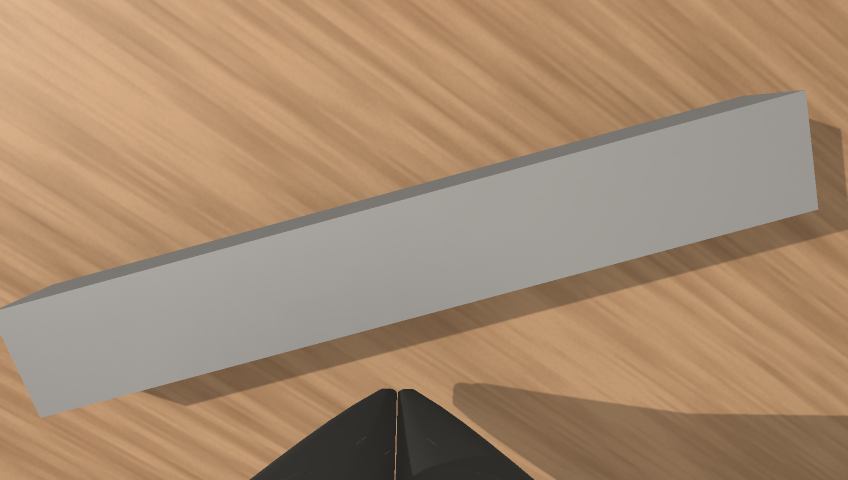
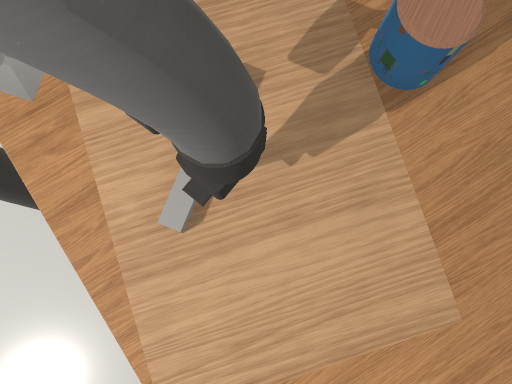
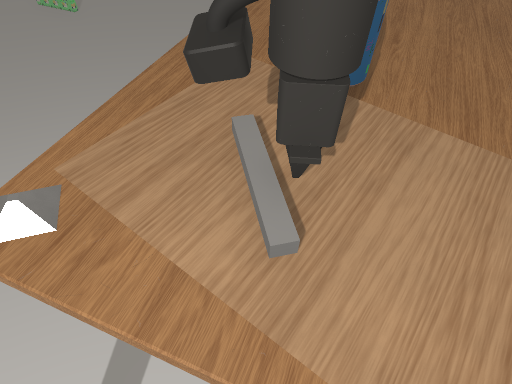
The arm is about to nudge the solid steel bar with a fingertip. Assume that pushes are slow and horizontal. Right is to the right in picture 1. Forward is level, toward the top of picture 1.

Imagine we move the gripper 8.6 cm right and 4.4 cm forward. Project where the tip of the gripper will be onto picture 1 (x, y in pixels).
(807, 199)

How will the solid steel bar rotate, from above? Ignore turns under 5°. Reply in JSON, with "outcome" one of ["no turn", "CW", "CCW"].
{"outcome": "no turn"}

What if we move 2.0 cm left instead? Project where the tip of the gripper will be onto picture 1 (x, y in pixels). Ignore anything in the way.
(304, 402)

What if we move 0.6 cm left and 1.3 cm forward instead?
(370, 347)
